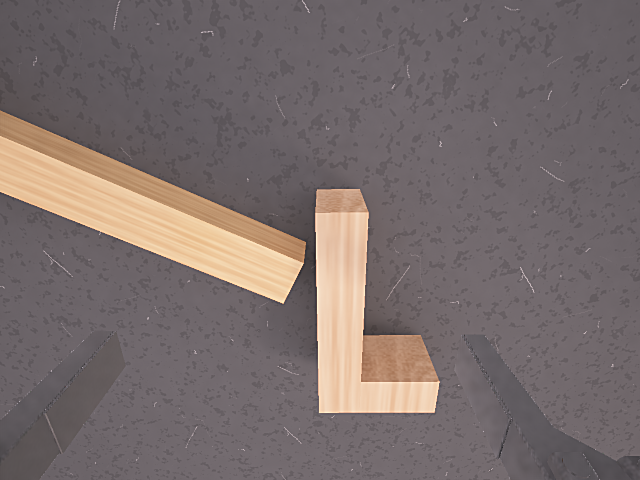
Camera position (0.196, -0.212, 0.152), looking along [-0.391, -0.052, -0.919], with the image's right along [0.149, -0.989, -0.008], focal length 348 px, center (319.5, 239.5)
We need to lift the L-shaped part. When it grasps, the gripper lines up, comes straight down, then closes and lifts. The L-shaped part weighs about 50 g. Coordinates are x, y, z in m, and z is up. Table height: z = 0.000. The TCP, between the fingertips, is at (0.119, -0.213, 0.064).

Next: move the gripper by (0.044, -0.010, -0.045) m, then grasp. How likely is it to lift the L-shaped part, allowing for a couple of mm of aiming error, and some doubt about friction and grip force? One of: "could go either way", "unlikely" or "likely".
could go either way
